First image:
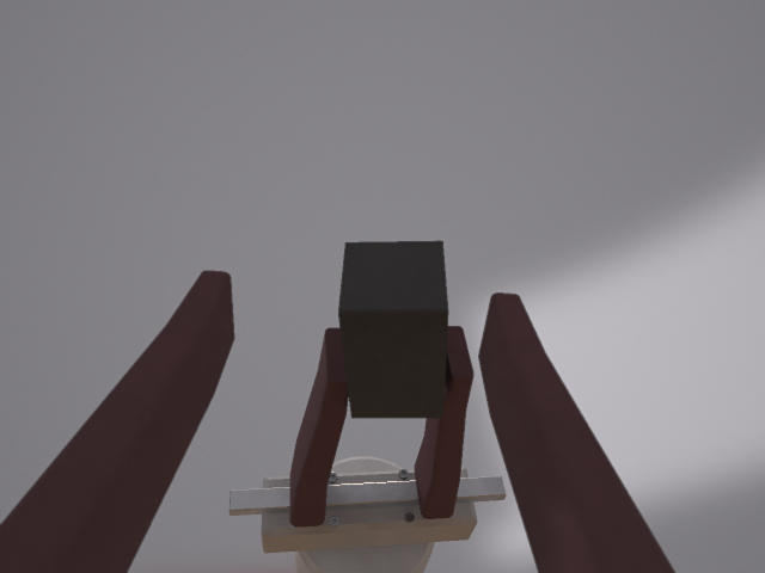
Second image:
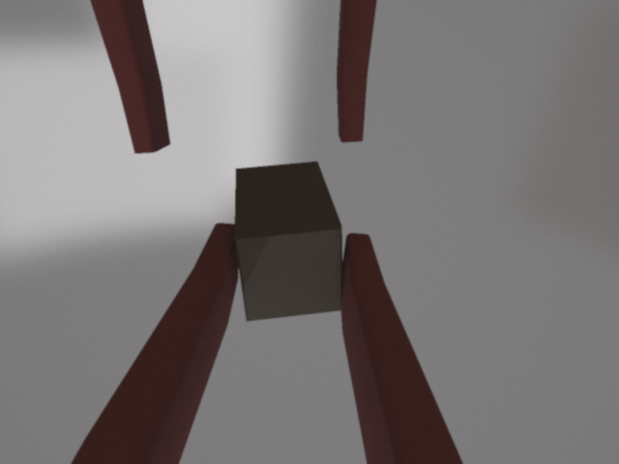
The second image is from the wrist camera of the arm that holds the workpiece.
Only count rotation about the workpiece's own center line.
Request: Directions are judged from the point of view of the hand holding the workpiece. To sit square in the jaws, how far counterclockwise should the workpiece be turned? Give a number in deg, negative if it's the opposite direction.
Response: -7
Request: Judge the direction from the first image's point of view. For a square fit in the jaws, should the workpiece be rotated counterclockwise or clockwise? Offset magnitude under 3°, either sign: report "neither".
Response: counterclockwise
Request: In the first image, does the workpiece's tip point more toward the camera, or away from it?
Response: toward
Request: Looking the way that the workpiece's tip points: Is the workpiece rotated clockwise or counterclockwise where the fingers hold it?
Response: counterclockwise
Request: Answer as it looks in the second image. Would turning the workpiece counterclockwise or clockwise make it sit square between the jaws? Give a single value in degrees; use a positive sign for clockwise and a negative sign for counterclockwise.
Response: +7
